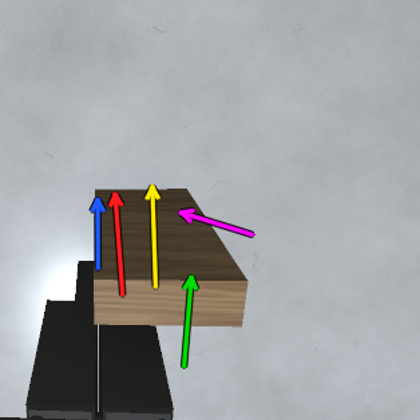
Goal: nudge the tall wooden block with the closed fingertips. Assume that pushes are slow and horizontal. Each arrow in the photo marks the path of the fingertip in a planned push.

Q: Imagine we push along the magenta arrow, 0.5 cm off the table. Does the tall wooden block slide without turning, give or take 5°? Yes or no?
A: Yes
